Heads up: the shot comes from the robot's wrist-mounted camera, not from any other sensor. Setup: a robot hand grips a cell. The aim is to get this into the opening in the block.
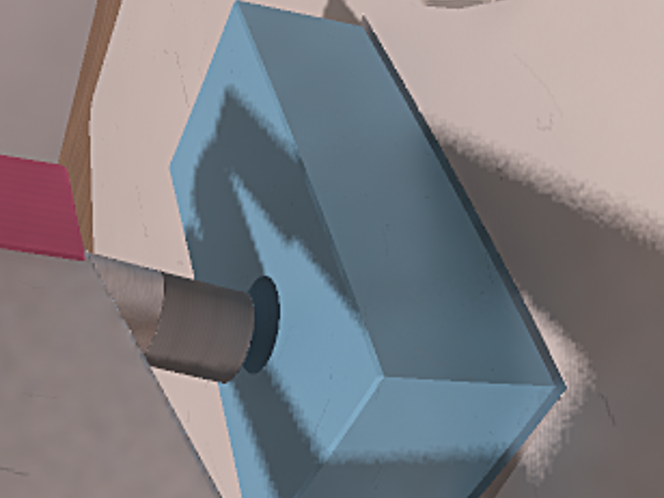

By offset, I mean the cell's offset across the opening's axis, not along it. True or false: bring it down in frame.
False
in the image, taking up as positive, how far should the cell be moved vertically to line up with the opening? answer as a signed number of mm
+2.5 mm
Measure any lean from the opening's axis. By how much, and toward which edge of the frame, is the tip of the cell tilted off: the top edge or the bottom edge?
6° toward the bottom edge
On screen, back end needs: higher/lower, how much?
Lower, 6°
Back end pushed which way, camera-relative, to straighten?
Toward the camera.
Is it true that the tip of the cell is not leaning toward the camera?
No
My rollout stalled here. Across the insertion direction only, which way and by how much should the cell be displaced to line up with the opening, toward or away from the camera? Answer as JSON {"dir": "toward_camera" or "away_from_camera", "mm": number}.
{"dir": "away_from_camera", "mm": 1.6}
